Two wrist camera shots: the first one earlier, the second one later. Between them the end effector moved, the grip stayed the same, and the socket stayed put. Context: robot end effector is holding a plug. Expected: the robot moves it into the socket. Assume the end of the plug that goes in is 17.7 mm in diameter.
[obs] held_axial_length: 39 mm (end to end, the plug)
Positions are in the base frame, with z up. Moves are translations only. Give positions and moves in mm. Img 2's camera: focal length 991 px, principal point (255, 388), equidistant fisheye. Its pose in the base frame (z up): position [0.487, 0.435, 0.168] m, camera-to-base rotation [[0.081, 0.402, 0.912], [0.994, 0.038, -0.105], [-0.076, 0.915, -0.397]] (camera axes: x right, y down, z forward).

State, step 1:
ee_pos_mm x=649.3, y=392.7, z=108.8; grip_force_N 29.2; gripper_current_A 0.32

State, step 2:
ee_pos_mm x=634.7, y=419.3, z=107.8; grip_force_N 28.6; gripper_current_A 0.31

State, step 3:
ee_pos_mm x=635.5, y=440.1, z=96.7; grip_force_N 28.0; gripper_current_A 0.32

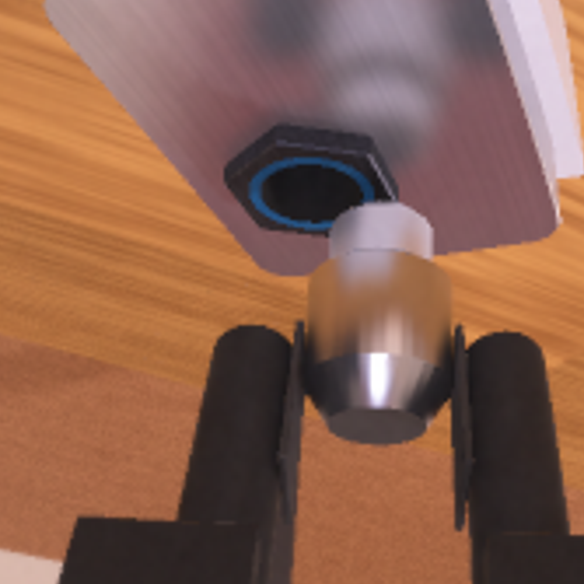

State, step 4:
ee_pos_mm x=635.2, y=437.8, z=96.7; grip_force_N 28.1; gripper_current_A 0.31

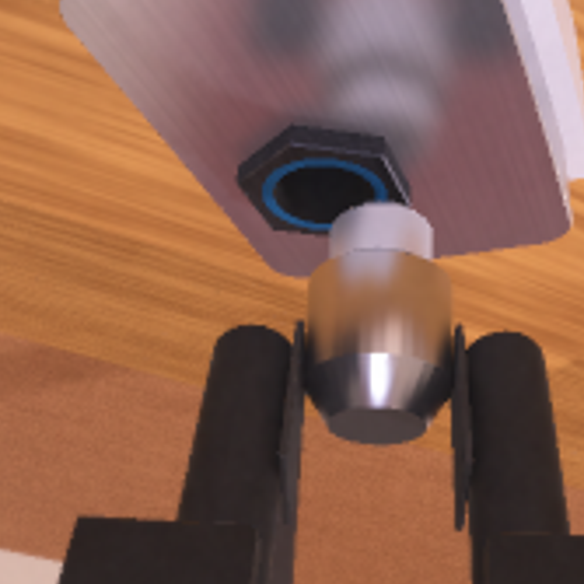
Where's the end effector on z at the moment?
96.7
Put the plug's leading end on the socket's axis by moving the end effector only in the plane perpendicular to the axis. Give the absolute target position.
x=633.2, y=427.6, z=96.7
